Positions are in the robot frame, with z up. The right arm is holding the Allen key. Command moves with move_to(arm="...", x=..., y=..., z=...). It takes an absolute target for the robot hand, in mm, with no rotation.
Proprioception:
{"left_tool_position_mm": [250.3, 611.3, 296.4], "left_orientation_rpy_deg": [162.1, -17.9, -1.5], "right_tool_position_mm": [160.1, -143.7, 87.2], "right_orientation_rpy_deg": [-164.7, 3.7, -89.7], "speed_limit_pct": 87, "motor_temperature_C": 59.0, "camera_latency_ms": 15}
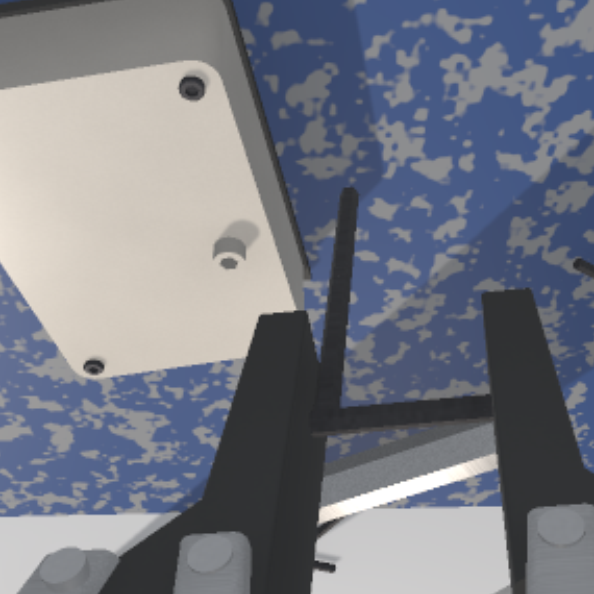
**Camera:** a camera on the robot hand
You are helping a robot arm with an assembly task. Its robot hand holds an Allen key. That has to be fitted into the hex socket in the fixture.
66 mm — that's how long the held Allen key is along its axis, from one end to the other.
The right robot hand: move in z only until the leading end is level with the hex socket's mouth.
move_to(arm="right", x=160.1, y=-143.7, z=81.4)
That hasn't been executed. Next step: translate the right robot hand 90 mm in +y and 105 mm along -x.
move_to(arm="right", x=55.1, y=-53.7, z=87.2)
